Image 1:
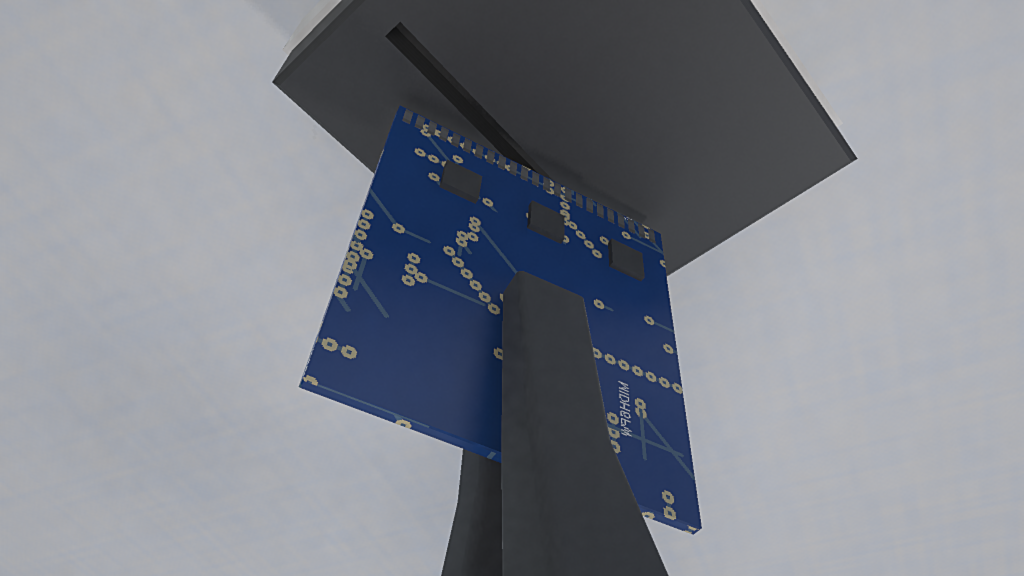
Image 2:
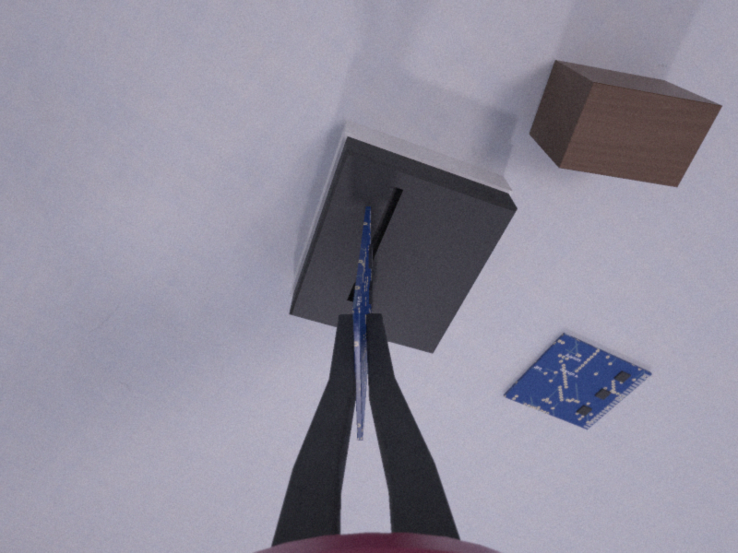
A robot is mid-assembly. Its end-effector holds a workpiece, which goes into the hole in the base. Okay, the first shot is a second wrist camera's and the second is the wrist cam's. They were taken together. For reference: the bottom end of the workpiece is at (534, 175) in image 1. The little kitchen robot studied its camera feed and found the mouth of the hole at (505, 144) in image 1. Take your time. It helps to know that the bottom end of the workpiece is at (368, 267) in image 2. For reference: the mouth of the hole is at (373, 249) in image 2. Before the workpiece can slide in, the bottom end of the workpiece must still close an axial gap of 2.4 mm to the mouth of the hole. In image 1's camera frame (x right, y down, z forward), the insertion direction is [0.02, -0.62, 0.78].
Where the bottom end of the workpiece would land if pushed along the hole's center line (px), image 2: (368, 263)
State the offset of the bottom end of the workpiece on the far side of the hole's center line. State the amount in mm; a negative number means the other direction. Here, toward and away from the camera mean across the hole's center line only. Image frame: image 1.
4.2
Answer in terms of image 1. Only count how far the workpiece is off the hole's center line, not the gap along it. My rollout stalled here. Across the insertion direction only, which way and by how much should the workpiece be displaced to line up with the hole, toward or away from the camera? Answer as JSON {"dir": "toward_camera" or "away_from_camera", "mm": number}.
{"dir": "toward_camera", "mm": 4.2}
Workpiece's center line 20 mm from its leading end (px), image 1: (529, 252)
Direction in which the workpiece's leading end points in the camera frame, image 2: [0.05, -0.54, 0.84]
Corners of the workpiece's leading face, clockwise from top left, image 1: (402, 105), (658, 231), (652, 238), (398, 114)
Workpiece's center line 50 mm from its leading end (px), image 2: (359, 363)
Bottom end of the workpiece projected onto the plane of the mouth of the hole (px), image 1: (534, 168)
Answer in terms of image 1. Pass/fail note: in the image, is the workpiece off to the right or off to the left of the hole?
Off to the right
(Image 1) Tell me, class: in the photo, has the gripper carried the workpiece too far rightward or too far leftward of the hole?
It has carried it too far rightward.
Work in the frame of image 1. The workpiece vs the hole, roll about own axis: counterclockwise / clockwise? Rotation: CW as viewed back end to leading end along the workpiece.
Counterclockwise
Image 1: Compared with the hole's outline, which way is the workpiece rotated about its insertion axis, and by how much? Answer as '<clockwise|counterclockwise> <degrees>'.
counterclockwise 21
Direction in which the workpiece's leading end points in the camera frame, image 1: [0.06, -0.66, 0.75]
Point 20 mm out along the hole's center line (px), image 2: (373, 280)
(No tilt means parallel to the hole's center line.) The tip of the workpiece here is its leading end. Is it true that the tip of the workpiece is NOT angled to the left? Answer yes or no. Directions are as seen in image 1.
yes
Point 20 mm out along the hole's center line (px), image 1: (501, 212)
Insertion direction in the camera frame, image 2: [-0.01, -0.56, 0.83]
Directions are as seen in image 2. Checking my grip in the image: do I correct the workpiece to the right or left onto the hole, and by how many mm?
Right, 1.6 mm
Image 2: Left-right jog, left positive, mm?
-1.6 mm
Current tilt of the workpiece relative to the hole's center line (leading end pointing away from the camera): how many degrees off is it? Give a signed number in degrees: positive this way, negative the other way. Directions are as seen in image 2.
1
